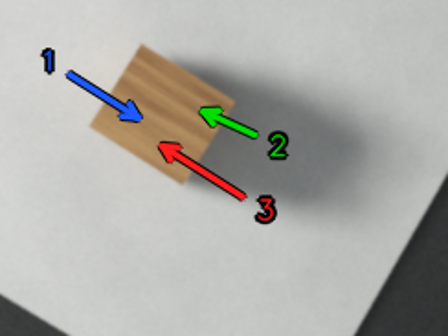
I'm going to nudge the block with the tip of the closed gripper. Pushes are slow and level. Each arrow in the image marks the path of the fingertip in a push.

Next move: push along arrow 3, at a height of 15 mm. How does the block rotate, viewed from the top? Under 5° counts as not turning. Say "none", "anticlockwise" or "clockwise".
clockwise

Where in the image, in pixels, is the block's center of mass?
[162, 116]

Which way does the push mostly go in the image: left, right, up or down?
left

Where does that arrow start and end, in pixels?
From [242, 196] to [162, 145]
